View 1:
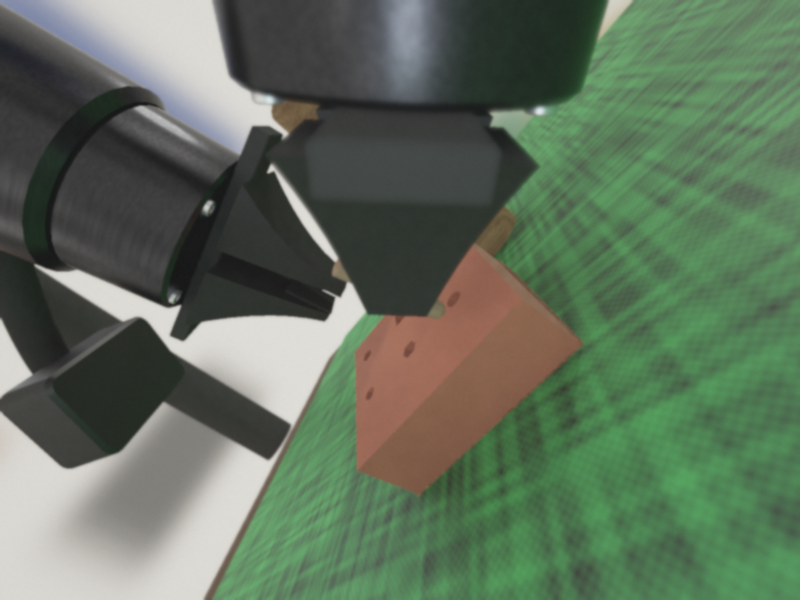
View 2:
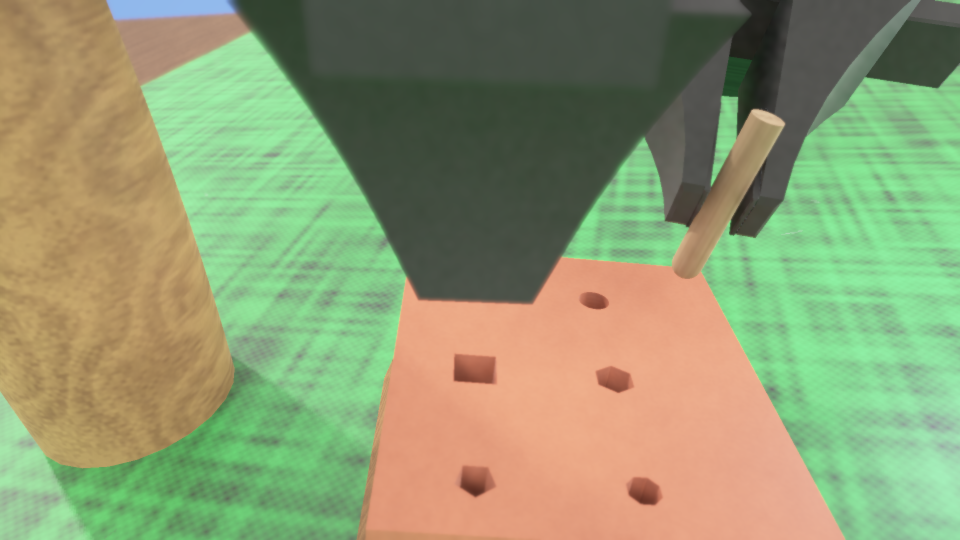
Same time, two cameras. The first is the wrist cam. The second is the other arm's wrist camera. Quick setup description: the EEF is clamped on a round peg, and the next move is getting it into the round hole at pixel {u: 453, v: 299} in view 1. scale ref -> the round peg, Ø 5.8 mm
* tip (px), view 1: [442, 312]
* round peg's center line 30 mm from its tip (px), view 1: [353, 272]
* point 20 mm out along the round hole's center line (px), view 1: [407, 267]
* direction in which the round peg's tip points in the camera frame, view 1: [0.81, 0.35, 0.47]
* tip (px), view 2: [680, 275]
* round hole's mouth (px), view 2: [593, 300]
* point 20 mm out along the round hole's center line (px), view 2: [613, 213]
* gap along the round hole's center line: 8 mm
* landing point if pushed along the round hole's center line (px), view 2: [670, 310]
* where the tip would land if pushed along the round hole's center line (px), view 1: [463, 326]
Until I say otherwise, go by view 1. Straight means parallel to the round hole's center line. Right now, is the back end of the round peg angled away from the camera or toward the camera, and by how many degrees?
Toward the camera, 7 degrees
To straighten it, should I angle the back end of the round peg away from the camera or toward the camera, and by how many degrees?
Away from the camera, 7 degrees
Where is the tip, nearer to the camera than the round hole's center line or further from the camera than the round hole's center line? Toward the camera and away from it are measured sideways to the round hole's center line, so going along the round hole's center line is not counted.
nearer
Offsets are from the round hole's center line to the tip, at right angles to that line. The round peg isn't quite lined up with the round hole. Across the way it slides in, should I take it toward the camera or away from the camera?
away
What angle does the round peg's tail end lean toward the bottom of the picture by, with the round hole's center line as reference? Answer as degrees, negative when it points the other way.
7
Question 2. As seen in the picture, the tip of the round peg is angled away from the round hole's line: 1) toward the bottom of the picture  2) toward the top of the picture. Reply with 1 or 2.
2
